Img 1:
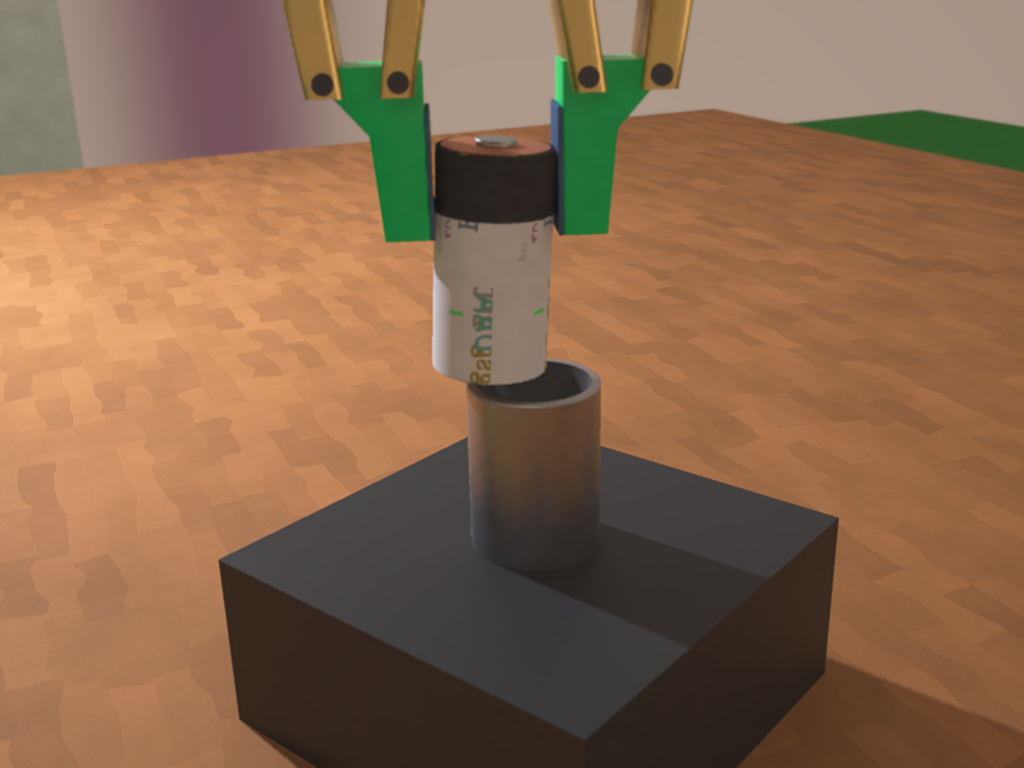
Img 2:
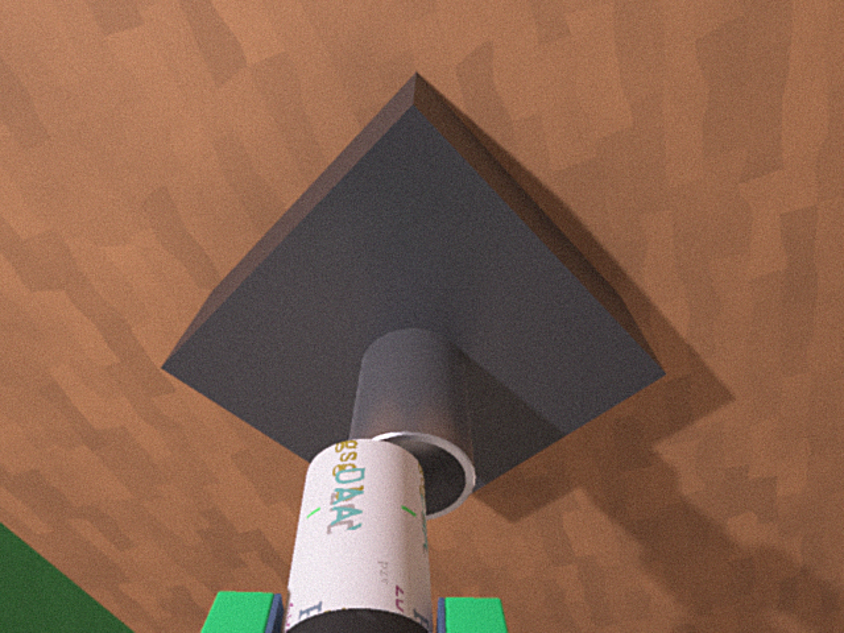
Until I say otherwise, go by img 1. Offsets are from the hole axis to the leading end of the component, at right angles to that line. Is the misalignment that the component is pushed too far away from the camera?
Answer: Yes
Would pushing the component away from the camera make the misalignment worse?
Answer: Yes
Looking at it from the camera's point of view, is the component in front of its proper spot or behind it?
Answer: behind
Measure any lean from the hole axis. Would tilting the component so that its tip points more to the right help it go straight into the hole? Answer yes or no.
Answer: yes
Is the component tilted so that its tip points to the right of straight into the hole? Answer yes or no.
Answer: no
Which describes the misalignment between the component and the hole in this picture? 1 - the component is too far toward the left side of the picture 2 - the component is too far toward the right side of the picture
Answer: 1
